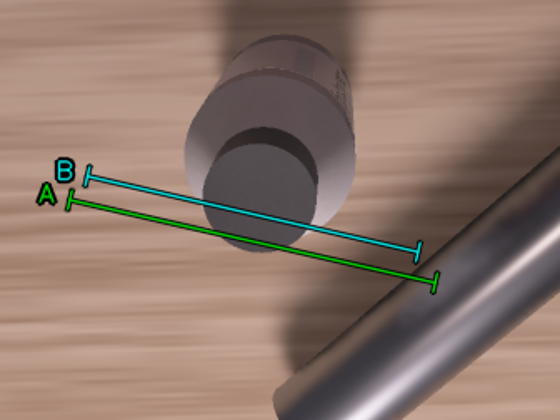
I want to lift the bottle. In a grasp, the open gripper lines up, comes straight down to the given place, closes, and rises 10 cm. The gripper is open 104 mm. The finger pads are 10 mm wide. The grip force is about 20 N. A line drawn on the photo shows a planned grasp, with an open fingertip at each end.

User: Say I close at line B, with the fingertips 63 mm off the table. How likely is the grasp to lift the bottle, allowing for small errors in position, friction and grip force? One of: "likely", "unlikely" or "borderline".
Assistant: unlikely
